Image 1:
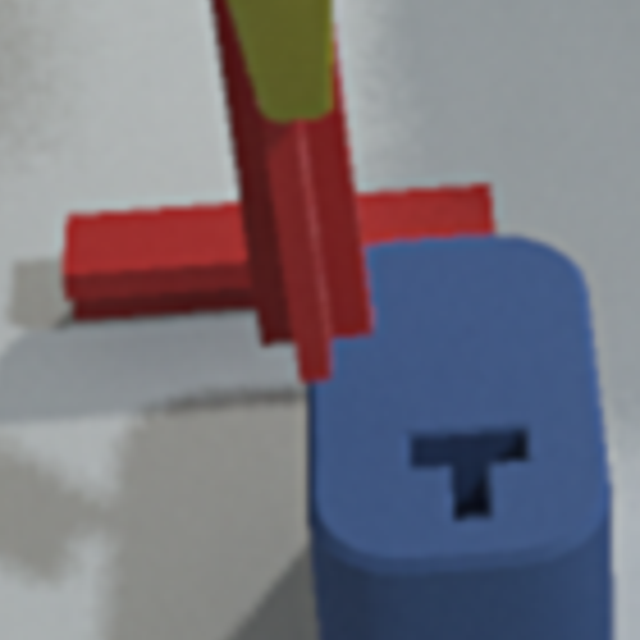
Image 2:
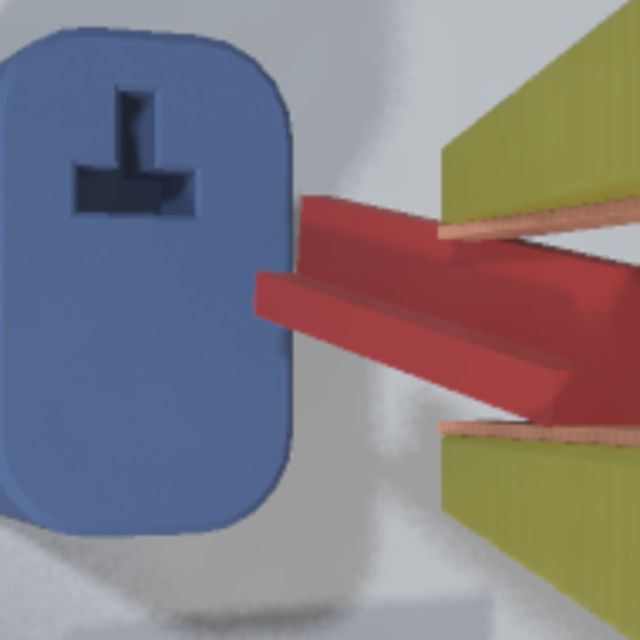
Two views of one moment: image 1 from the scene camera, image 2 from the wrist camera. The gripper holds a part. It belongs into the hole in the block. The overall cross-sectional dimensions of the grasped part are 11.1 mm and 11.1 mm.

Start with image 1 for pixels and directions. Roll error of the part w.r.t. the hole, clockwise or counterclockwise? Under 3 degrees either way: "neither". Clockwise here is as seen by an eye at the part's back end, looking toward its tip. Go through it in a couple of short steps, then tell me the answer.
Across its tip, its midline runs from (259, 356) to (372, 344)
Matched to the hole, that would run from (259, 356) to (372, 344)
So it's rolled about 0°
=> neither
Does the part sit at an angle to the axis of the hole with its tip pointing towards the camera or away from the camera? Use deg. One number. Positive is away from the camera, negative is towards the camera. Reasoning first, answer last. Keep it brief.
Tip at (316, 350)
20 mm back along its center line: (291, 172)
If it were straight, that would be at (301, 192)
The difference has a component of 23.9 px away from the camera
At about 6.73 px/mm, that's 23.9 / 6.73 = 3.6 mm
Its back end leans asin(3.6 / 20) = 10° that way, so its tip points towards the camera
=> -10
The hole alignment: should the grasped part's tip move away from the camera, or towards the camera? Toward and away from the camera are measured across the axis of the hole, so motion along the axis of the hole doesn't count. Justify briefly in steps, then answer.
Image 1: tip at (316, 350), hole at (468, 472)
Image 2: tip at (313, 255), hole at (138, 152)
Let g be the gap along the axis, d the offset away from image 1's camera, and s the offset to the right in image 1
s ≈ -13.9 mm
In image 1 it looks 12.7 mm out along the axis: 0.71 g + 0.71 d + 0.02 s = 12.7
In image 2 it looks 14.2 mm across the axis (down is positive): 0.94 d - 0.33 s = 14.2
Solving: g = 8.1 mm, d = 10.2 mm
=> Towards
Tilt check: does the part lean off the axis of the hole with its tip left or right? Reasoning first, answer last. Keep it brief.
Tip at (316, 350)
20 mm back along its center line: (291, 172)
If it were straight, that would be at (301, 192)
The difference has a component of 9.3 px left
At about 10.54 px/mm, that's 9.3 / 10.54 = 0.9 mm
Its back end leans asin(0.9 / 20) = 3° that way, so its tip points right
=> Right
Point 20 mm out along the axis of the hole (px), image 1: (459, 317)
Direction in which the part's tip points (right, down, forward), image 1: [0.09, 0.92, 0.37]
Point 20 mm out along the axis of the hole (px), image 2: (209, 127)
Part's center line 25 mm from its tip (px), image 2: (442, 293)
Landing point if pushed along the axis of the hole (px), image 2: (280, 260)
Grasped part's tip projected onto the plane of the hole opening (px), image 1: (321, 411)
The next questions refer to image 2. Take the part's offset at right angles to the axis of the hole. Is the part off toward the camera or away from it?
away
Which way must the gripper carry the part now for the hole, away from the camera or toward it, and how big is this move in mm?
Toward the camera, 11.3 mm.
